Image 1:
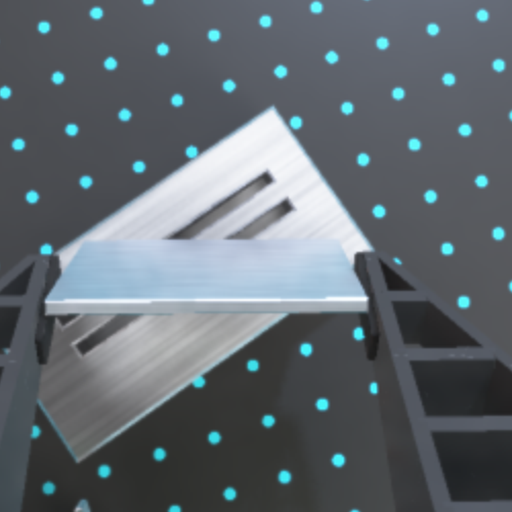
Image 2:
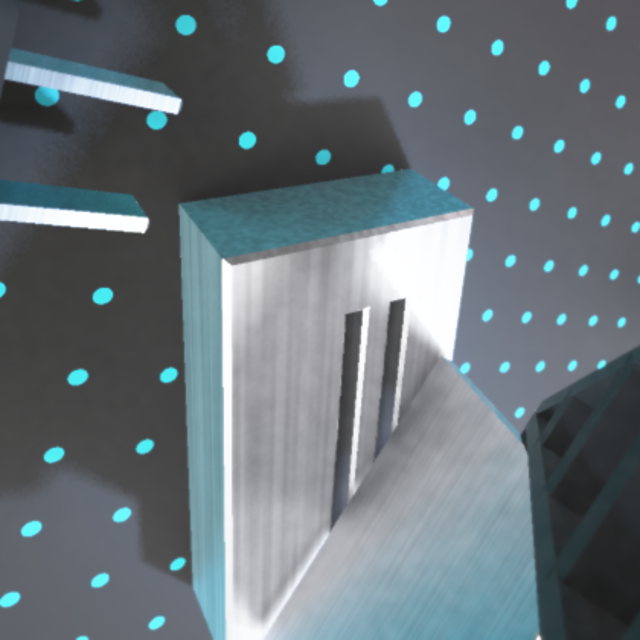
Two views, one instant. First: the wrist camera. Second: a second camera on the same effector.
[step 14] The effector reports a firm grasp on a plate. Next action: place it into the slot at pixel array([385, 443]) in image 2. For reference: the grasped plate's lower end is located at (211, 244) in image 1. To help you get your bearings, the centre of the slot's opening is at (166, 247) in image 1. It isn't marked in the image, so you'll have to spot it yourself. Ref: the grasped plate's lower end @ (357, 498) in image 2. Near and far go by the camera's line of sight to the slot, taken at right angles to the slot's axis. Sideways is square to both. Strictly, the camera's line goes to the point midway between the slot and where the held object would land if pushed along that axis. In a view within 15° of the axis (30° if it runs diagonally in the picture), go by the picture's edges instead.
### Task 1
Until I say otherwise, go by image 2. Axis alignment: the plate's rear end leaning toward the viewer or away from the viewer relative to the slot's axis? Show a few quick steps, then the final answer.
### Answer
If it were straight, the plate would be seen about 56° from end-on
It's seen about 42° from end-on
Its rear end leans 56 - 42 = 14° toward the viewer, so its leading end points away from the viewer
Answer: toward
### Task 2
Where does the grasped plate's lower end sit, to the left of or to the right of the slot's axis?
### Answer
left
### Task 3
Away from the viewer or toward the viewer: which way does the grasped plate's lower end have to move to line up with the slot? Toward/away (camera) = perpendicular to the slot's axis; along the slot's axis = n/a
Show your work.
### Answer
Leading end at (357, 498), slot at (385, 443)
Gap along the axis ≈ 0.9 mm
Pushed straight in, it lands at (354, 493)
Its miss has a component of 17.2 px away from the viewer
Scale that way ≈ 4.06 px/mm
Offset = 17.2 / 4.06 = 4.2 mm
Answer: toward
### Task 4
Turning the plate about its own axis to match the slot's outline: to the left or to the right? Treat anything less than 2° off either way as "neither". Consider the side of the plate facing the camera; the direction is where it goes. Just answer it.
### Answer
left
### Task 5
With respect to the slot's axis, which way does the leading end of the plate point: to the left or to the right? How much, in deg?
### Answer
right, 6°
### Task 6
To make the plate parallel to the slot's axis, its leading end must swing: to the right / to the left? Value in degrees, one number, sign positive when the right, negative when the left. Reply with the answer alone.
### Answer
-6
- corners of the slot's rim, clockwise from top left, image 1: (54, 315), (266, 170), (274, 181), (62, 326)
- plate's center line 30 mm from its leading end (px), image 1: (207, 291)
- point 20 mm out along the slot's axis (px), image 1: (160, 245)
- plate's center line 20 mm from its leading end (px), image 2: (408, 604)
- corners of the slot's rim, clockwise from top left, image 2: (392, 304), (408, 299), (379, 557), (365, 565)
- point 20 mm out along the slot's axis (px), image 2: (468, 546)
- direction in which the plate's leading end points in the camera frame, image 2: [-0.40, -0.23, 0.89]
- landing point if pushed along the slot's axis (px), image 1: (211, 244)
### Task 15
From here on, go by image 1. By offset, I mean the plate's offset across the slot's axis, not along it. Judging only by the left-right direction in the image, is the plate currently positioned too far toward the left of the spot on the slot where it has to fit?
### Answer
No
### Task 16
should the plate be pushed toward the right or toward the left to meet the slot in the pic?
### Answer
toward the left
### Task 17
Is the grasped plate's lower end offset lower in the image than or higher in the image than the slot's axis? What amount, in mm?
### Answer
higher, 0.5 mm
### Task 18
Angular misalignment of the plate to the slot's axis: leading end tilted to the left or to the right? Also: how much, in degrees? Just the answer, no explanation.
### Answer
right, 1°
